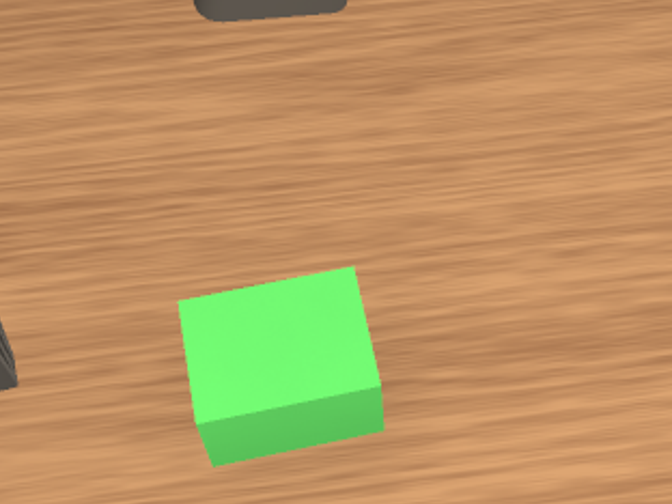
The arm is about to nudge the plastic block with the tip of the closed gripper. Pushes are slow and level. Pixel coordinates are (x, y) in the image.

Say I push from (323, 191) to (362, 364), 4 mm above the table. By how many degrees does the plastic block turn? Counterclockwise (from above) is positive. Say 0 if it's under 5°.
-40
